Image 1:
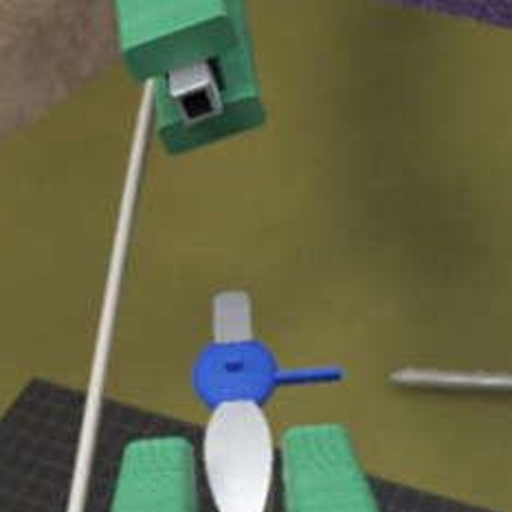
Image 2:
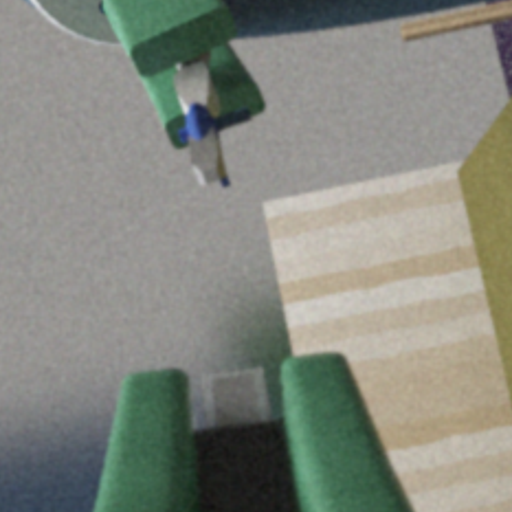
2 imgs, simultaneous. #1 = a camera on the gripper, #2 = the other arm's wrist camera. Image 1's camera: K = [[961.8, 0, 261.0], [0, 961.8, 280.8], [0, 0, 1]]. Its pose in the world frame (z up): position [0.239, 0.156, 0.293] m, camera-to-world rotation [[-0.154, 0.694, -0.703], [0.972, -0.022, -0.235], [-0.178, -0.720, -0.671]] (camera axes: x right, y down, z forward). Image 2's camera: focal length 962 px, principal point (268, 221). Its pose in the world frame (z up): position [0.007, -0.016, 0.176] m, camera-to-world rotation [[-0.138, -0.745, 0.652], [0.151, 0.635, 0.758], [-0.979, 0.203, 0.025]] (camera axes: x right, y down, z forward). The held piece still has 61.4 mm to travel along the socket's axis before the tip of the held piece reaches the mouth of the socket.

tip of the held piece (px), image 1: (231, 299)
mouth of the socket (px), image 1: (196, 104)
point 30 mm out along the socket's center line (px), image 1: (208, 185)
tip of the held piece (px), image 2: (210, 176)
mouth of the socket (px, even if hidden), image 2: (233, 392)
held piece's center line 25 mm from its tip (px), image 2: (200, 112)
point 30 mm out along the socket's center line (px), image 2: (217, 266)
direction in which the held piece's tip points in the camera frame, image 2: [0.14, 0.58, -0.80]
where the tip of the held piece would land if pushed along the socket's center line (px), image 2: (241, 396)
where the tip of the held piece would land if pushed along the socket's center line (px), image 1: (202, 106)
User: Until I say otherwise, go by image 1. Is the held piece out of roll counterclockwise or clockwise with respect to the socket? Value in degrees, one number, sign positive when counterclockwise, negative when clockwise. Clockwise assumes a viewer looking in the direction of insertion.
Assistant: -14
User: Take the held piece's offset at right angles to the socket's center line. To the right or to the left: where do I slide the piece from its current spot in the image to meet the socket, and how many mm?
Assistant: To the left, 1.1 mm
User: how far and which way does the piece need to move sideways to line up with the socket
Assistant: 1.1 mm left
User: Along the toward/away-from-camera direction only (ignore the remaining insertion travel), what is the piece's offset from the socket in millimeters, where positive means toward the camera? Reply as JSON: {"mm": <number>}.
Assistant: {"mm": -0.7}
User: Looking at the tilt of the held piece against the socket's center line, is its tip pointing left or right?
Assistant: right
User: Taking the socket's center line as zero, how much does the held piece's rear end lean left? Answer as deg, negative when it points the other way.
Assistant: 4
